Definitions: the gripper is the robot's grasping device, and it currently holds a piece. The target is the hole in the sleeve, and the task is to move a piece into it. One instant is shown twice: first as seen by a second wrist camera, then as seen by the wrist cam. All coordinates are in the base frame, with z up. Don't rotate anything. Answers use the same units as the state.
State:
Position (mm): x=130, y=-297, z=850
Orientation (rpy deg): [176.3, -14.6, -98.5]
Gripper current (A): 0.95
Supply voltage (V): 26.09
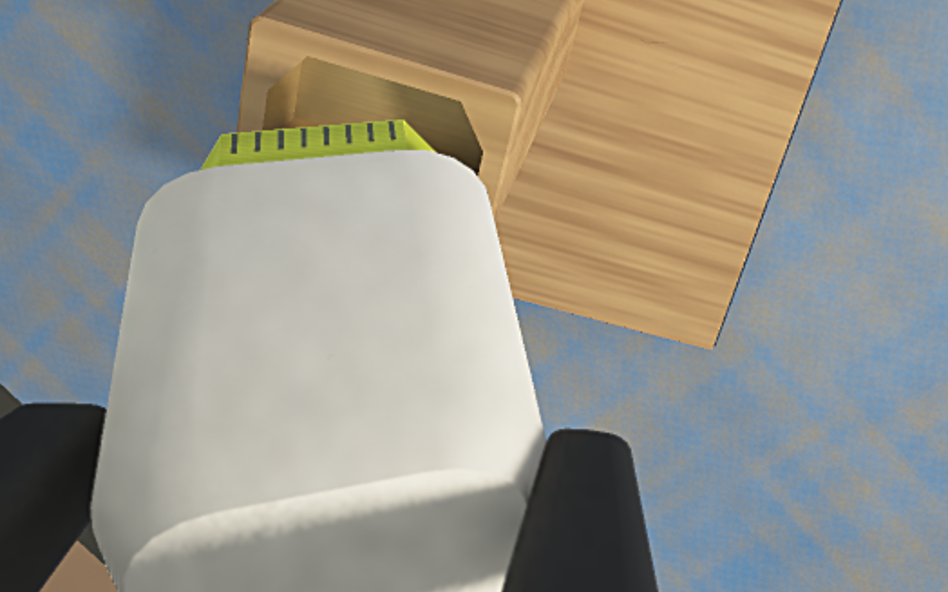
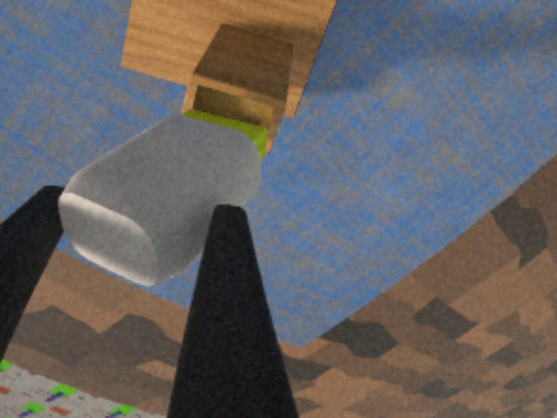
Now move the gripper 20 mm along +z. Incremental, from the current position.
x=0, y=0, z=20
